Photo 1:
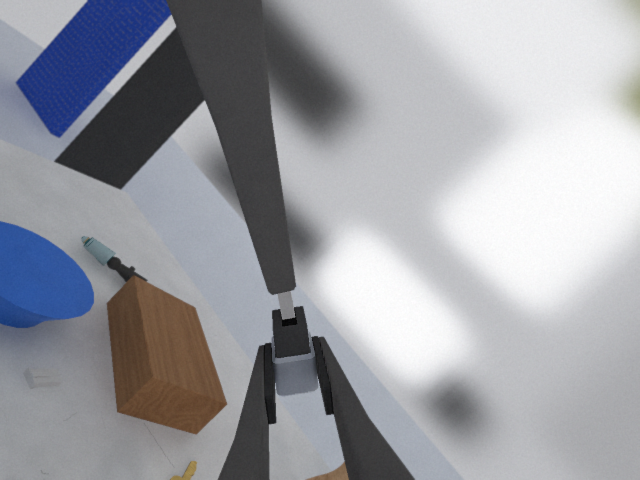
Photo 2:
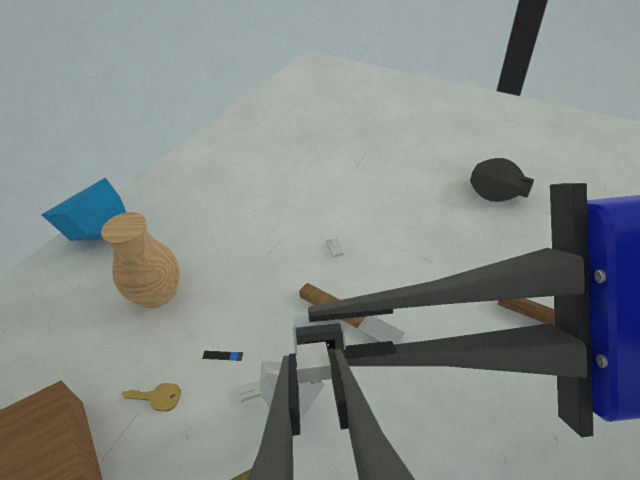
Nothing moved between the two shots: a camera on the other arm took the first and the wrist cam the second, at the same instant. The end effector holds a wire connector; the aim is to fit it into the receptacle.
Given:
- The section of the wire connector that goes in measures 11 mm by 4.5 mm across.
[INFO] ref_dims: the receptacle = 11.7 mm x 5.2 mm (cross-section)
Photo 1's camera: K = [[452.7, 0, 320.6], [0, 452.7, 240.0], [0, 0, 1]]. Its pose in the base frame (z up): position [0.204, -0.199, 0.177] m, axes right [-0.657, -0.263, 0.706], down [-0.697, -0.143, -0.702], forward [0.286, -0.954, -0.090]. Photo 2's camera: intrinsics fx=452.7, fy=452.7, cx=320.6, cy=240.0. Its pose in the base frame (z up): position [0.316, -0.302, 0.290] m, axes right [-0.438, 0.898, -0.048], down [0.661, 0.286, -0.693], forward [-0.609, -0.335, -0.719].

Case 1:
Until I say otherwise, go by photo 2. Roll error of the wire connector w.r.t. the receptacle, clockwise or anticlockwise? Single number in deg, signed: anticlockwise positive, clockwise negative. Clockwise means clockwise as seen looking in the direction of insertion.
-0.1
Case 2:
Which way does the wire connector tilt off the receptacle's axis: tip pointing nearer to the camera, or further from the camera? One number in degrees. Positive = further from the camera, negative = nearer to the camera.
-3.3
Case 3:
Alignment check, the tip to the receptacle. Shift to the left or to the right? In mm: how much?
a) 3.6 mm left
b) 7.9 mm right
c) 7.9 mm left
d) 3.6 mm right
d
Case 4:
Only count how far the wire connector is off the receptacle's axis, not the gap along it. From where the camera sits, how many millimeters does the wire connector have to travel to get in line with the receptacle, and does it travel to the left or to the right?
3.6 mm, to the right
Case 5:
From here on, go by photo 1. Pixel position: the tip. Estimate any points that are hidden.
(288, 312)
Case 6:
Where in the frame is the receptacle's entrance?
(288, 318)
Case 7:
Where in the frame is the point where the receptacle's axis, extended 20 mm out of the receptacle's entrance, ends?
(282, 263)
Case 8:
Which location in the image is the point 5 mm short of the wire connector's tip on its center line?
(285, 299)
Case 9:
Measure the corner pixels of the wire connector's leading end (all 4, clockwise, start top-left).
(281, 307), (293, 304), (295, 317), (282, 320)
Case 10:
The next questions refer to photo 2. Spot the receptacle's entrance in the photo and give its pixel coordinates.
(320, 347)
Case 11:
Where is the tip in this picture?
(311, 348)
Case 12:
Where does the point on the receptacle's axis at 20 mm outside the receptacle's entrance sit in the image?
(324, 367)
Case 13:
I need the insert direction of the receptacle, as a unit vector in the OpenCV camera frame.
[-0.06, -0.11, 0.99]
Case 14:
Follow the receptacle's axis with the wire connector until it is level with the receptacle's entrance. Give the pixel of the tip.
(311, 348)
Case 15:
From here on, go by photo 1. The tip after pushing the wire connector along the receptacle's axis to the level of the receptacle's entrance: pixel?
(288, 313)
